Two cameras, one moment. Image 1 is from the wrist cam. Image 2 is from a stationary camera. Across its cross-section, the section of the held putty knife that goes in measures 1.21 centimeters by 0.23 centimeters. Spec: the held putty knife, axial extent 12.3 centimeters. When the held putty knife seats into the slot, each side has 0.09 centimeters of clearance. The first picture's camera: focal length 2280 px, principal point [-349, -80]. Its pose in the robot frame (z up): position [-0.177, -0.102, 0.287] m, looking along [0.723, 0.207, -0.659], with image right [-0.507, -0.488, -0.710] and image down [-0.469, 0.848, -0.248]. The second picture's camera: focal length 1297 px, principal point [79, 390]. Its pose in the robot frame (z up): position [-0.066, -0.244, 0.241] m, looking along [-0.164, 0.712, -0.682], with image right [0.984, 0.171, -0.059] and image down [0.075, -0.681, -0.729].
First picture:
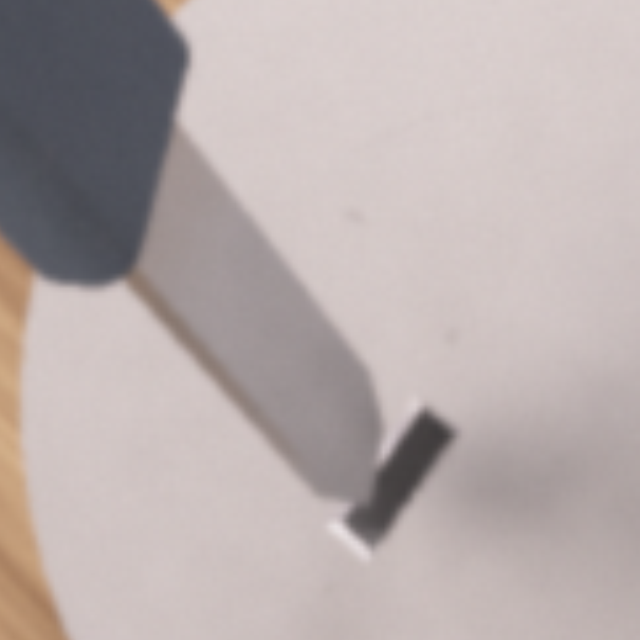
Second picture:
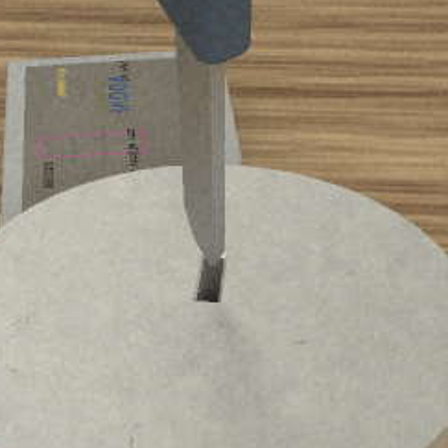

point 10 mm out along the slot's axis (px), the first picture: [337, 468]
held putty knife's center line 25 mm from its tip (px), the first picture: [281, 358]
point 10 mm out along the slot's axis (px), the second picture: [211, 234]
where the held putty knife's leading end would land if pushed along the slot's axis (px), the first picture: [409, 473]
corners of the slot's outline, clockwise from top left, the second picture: [203, 254], [224, 255], [217, 300], [196, 298]
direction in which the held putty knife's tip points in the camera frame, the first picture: [0.51, 0.52, 0.68]
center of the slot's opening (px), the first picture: [393, 478]
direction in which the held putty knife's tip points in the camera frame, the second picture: [0.10, 0.46, 0.88]
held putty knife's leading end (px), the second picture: [205, 251]
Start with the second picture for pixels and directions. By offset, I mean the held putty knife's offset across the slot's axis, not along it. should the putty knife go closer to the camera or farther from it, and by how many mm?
farther from the camera, 1.3 mm
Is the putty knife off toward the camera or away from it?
toward
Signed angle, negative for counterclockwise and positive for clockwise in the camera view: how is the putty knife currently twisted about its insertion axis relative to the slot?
-32°
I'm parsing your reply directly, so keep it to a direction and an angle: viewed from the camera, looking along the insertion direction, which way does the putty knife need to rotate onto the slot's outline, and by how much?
clockwise 32°
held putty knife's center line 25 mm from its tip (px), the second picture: [202, 169]
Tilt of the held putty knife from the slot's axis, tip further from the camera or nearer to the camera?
further
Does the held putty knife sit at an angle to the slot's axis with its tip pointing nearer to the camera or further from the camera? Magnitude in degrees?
19 degrees further
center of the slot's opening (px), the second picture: [210, 276]
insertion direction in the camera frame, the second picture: [0.06, 0.73, 0.68]
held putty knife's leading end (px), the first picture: [371, 466]
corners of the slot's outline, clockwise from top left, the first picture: [418, 405], [451, 432], [368, 552], [336, 523]
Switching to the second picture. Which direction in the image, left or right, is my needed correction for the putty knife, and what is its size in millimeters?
Right, 1.1 mm
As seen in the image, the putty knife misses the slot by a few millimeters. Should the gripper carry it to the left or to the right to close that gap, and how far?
To the right, 1.1 mm
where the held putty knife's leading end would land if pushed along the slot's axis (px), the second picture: [204, 281]
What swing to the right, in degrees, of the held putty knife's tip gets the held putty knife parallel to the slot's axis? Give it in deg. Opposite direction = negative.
-1
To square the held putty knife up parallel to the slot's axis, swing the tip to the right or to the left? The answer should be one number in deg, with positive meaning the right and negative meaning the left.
-1
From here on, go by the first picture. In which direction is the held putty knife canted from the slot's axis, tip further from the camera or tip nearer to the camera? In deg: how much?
9 degrees further
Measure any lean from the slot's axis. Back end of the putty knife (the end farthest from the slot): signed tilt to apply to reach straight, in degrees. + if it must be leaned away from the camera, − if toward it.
9°
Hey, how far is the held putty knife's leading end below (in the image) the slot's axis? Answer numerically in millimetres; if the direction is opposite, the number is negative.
-0.7
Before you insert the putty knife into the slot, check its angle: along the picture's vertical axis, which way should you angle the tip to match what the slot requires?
Up
